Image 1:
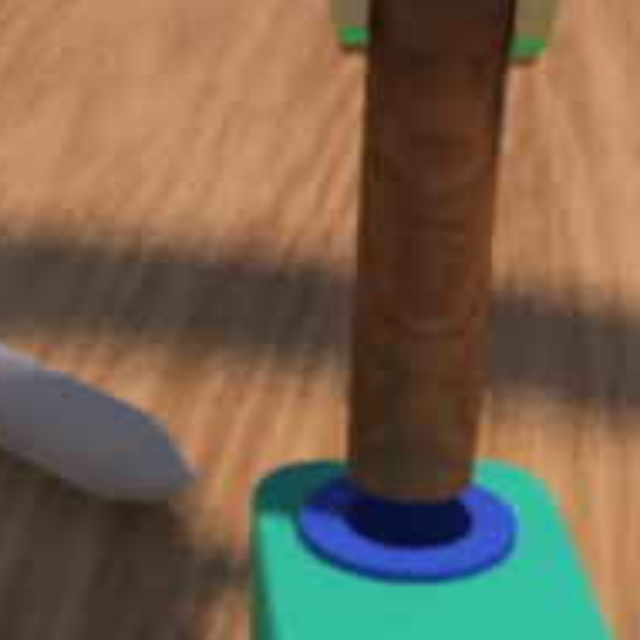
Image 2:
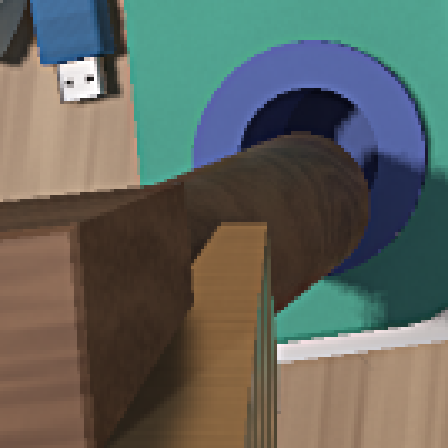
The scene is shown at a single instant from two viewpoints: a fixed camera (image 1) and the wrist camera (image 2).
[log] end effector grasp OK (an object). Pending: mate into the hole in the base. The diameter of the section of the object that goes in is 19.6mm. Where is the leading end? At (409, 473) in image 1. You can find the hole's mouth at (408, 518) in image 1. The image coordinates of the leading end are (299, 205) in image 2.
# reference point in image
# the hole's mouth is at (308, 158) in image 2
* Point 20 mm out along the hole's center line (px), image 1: (415, 397)
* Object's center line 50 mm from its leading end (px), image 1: (431, 151)
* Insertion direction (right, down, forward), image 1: [-0.09, 0.85, 0.52]
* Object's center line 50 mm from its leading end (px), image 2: (180, 273)
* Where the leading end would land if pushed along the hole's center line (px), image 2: (307, 201)
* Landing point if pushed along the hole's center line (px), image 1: (408, 500)
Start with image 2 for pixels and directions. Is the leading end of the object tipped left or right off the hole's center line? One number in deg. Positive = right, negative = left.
1
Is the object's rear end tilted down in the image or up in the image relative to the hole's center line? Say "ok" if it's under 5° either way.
ok
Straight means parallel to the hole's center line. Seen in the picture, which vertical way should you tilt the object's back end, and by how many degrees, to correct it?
Up, 2°
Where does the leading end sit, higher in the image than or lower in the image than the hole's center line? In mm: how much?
Lower, 6 mm
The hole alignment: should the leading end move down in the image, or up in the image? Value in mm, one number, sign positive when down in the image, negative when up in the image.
-6
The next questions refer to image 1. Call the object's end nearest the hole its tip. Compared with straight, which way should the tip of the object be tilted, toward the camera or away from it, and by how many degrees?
Away from the camera, 2°
